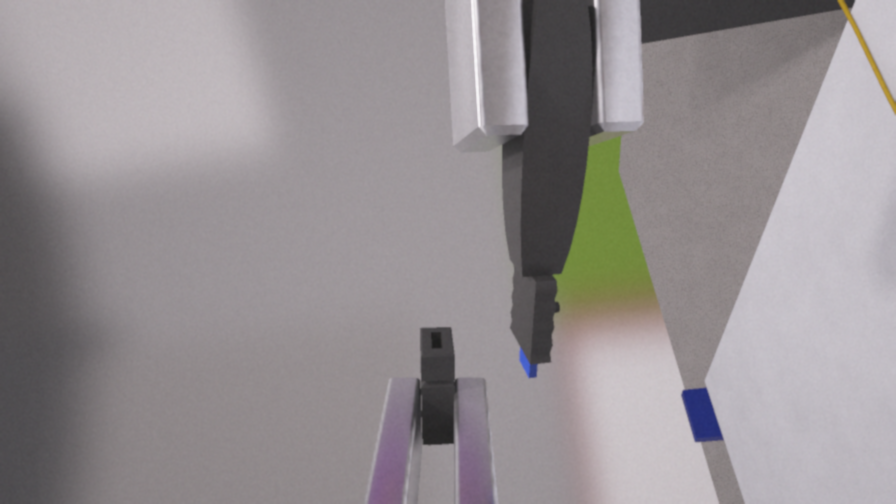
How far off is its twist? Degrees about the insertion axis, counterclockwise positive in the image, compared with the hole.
+7
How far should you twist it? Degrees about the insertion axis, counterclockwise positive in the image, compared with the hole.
-7
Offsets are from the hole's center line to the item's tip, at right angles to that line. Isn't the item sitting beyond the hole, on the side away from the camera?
No
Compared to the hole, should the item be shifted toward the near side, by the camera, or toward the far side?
Toward the far side, 16 mm.
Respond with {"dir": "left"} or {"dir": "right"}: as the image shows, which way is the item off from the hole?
{"dir": "right"}
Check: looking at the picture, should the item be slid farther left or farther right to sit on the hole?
Farther left
